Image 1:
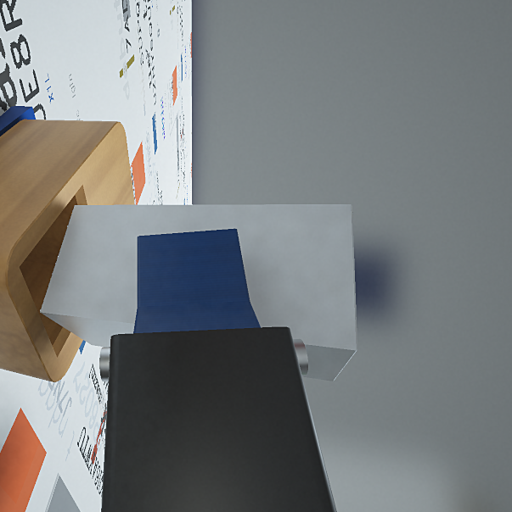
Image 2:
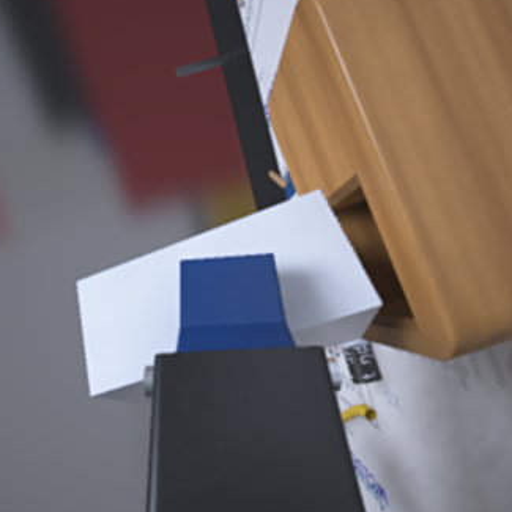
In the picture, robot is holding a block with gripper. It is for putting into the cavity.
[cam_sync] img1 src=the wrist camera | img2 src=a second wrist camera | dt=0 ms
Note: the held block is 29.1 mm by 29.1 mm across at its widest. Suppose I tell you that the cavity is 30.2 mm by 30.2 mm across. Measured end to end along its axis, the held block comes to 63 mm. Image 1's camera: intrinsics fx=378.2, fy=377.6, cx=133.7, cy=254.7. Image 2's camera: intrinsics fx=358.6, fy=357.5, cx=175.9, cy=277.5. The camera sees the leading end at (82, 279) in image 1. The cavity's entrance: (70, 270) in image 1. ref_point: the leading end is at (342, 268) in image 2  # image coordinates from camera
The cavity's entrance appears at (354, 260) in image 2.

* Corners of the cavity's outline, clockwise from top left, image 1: (81, 194), (99, 272), (58, 347), (26, 267)
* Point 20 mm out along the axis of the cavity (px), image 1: (138, 281)
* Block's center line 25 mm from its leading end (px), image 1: (170, 286)
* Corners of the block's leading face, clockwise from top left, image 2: (320, 188), (383, 304), (361, 338), (316, 246)
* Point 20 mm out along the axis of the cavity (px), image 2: (276, 287)
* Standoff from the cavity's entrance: 4.0 mm
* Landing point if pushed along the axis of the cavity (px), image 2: (358, 263)
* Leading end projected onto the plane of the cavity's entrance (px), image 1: (69, 277)

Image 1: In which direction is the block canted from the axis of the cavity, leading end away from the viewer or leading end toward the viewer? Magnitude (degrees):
5 degrees away

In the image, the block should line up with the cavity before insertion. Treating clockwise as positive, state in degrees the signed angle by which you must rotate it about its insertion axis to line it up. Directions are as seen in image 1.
+22°

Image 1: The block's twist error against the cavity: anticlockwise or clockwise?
The twist error is anticlockwise.

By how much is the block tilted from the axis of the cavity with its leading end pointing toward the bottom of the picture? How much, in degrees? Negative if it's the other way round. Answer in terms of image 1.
4

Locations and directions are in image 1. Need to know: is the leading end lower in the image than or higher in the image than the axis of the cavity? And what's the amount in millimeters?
1.9 mm lower

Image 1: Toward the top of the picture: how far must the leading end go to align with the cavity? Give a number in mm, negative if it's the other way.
1.9

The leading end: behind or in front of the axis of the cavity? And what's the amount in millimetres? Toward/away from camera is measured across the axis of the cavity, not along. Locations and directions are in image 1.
0.6 mm behind

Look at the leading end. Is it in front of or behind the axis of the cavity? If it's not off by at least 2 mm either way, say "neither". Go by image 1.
neither

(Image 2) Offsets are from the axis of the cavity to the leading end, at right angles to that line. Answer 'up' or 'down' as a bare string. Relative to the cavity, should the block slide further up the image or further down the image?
up

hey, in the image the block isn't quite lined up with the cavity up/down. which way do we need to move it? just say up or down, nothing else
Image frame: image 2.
up

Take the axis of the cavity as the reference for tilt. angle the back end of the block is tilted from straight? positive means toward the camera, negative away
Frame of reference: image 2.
-6°
